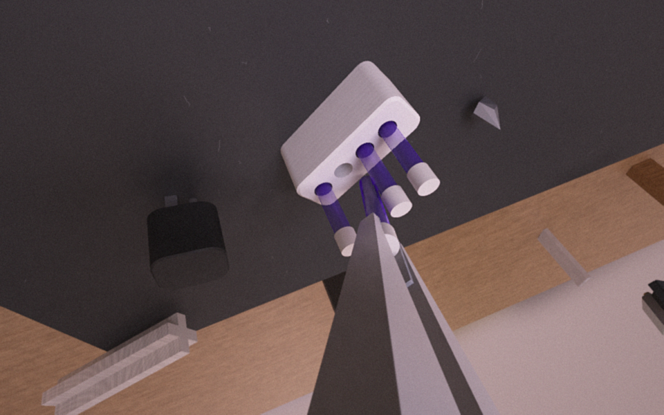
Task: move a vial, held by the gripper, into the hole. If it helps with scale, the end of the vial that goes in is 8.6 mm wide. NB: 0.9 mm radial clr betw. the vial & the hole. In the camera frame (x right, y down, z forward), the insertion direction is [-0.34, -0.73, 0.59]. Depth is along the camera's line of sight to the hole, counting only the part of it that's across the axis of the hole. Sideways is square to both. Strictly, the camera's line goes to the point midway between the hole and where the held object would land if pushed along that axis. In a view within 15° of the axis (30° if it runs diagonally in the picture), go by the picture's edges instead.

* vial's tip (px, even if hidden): [366, 182]
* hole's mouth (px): [343, 170]
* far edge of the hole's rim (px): [346, 175]
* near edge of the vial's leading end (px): [364, 176]
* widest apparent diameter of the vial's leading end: 14 px
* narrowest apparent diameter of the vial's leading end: 13 px
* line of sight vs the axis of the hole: 50 degrees
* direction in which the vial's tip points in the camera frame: [0.00, -0.38, 0.93]
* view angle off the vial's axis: 19 degrees
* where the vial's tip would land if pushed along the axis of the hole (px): [363, 176]

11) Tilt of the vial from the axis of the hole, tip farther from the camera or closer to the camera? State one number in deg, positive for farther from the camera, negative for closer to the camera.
+35

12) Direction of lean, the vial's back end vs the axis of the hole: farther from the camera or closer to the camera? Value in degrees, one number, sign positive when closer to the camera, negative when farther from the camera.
+35

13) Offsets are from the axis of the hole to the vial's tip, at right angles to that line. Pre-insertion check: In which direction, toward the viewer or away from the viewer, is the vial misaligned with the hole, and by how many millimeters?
Away from the viewer, 12.8 mm

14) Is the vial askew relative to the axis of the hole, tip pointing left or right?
right

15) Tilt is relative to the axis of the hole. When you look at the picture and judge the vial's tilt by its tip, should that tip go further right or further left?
The tip should go further left.
